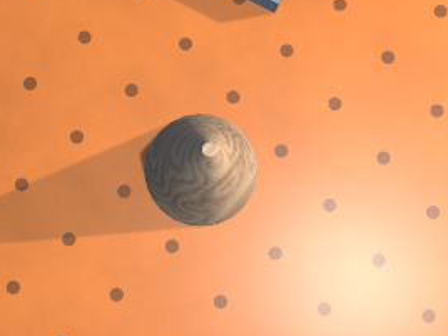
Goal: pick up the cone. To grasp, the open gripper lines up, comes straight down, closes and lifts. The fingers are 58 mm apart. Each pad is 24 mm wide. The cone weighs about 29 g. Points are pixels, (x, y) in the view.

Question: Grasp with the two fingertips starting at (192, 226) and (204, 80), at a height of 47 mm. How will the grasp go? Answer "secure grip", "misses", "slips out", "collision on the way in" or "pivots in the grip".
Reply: secure grip
